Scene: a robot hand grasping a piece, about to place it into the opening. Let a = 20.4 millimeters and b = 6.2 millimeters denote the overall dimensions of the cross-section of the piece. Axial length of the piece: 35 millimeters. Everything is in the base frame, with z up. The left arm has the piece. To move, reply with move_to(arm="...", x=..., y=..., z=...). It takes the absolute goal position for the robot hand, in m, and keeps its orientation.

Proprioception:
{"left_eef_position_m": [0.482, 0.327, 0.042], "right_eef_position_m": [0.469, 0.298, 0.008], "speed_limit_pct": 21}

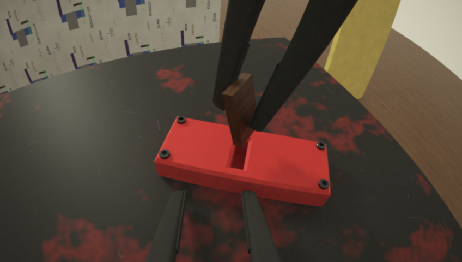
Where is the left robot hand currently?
[0.482, 0.327, 0.042]

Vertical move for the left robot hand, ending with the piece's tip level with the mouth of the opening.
move_to(arm="left", x=0.482, y=0.327, z=0.029)

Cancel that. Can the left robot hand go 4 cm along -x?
move_to(arm="left", x=0.442, y=0.327, z=0.042)
